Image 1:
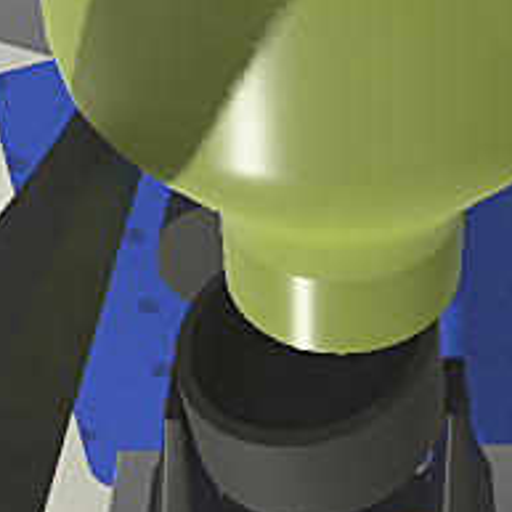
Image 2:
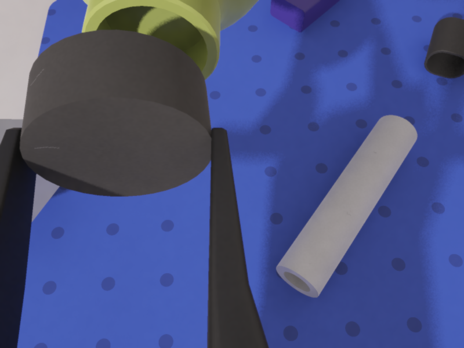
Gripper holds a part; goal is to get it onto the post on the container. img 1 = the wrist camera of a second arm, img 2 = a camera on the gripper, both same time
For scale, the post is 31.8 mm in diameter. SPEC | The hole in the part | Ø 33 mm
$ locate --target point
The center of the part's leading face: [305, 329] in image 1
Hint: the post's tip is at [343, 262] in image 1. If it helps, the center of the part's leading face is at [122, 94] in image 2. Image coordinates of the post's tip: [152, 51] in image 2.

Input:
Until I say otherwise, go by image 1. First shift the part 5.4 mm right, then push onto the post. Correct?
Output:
Not yet. Swing the part's tail end 6.9 degrees left, pivoting on its leading end. Then make that move, and slide it straight on.
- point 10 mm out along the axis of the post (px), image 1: [344, 315]
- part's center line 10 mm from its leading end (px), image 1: [315, 376]
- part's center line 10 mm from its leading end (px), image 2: [122, 132]
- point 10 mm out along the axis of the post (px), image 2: [148, 84]
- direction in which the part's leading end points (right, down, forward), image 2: [-0.12, -0.87, 0.47]
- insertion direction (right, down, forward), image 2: [0.00, -0.88, 0.48]
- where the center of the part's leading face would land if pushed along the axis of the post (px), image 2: [128, 51]
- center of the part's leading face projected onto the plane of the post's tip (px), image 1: [303, 263]
